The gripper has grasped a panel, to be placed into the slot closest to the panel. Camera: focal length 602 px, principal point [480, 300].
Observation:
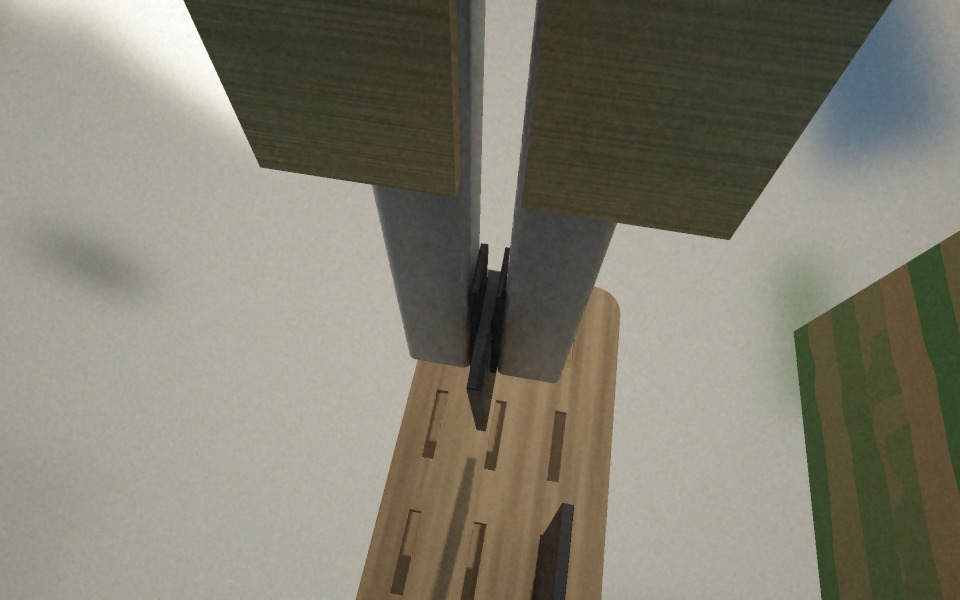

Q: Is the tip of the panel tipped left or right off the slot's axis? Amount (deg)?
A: 1° right
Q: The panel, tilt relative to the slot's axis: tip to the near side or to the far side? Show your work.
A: If it were straight, the panel would be seen about 23° from end-on
It's seen about 9° from end-on
Its rear end leans 23 - 9 = 14° to the near side, so its tip points to the far side
Answer: Far side
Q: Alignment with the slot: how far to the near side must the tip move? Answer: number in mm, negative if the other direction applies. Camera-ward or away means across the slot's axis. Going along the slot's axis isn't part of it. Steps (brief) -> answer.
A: Tip at [487, 392], slot at [495, 434]
Gap along the axis ≈ 21.8 mm
Pushed straight in, it lands at [485, 420]
Its miss has a component of 13.0 px to the far side
Scale that way ≈ 3.15 px/mm
Offset = 13.0 / 3.15 = 4.1 mm
Answer: 4.1
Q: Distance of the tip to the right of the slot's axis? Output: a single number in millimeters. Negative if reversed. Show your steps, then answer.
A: Tip at [487, 392], slot at [495, 434]
Gap along the axis ≈ 21.8 mm
Pushed straight in, it lands at [485, 420]
Its miss has a component of 11.8 px left
Scale that way ≈ 3.27 px/mm
Offset = 11.8 / 3.27 = 3.6 mm
Answer: -3.6
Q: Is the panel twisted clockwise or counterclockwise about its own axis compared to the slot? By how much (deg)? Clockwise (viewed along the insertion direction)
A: 0°
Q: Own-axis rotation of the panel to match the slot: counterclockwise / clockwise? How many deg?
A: 0°
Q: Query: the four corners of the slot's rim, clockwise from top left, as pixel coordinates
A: [495, 400], [506, 402], [495, 470], [483, 468]
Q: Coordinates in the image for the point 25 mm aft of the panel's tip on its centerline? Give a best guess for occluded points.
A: [487, 376]
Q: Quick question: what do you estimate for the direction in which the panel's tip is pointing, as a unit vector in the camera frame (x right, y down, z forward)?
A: [0.02, 0.30, 0.95]
